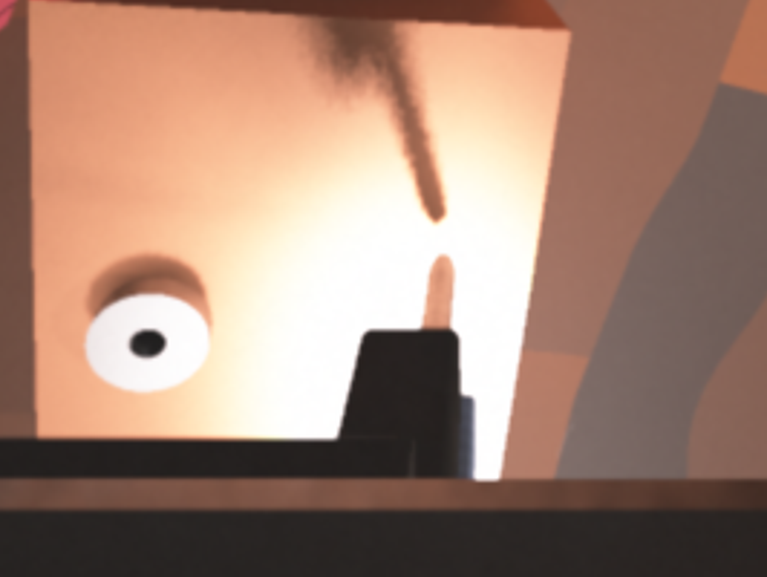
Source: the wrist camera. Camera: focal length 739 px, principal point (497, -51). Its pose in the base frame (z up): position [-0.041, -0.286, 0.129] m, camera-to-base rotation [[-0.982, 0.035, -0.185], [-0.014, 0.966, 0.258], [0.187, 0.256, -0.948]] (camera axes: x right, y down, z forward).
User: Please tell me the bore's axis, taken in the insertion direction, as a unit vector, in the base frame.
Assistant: [0.00, 0.00, -1.00]
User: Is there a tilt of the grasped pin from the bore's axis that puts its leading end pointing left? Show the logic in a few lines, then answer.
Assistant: Leading end at (443, 260)
10 mm back along its center line: (438, 308)
If it were straight, that would be at (452, 308)
The difference has a component of 13.7 px left
At about 7.27 px/mm, that's 13.7 / 7.27 = 1.9 mm
Its back end leans asin(1.9 / 10) = 11° that way, so its leading end points right
Final answer: no
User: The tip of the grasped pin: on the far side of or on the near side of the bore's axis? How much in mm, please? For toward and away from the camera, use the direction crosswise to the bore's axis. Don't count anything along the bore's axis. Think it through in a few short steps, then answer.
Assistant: Leading end at (443, 260), bore at (147, 343)
Gap along the axis ≈ 0.4 mm
Pushed straight in, it lands at (443, 258)
Its miss has a component of 82.3 px to the near side
Scale that way ≈ 5.89 px/mm
Offset = 82.3 / 5.89 = 14.0 mm
Final answer: 14.0 mm to the near side
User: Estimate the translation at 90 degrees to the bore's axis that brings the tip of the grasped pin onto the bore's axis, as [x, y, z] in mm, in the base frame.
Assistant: [42.1, 8.5, 0.0]
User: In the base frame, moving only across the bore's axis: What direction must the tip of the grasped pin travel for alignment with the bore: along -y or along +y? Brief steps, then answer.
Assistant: Move right ≈ -40.6 mm, along [-0.99, 0.13, 0.00]
Move to the far side ≈ 14.0 mm, along [0.13, 0.99, 0.00]
y: -40.6 × 0.13 + 14.0 × 0.99 = 8.6 mm
Final answer: +y
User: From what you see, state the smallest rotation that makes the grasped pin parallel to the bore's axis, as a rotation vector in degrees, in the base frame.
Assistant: [-1, -11, 0]
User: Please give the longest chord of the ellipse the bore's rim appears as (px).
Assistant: 40
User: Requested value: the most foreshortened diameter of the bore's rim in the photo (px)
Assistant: 31
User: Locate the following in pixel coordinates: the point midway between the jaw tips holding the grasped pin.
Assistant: (415, 460)
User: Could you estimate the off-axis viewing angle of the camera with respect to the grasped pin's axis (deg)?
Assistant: 37
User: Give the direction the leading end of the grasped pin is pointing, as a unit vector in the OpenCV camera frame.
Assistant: [0.00, -0.24, 0.97]
